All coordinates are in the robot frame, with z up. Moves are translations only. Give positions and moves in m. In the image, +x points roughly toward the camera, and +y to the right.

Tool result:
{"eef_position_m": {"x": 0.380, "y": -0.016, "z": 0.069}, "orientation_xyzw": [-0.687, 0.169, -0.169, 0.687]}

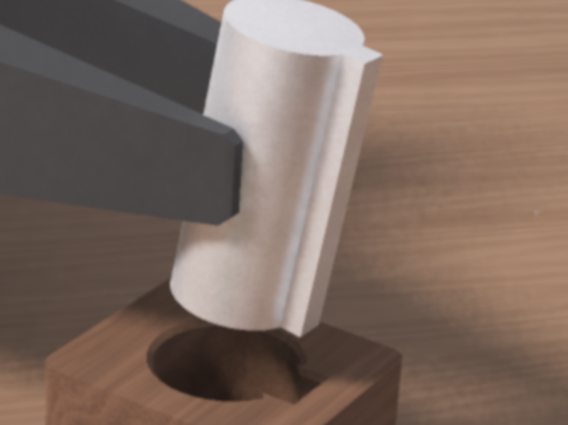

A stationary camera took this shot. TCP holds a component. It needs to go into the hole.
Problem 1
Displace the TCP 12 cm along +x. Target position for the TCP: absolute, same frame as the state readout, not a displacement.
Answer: {"x": 0.500, "y": -0.016, "z": 0.069}
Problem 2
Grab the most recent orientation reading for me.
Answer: [-0.687, 0.169, -0.169, 0.687]
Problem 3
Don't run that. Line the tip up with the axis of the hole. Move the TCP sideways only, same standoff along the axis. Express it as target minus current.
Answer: {"x": 0.000, "y": -0.001, "z": 0.000}
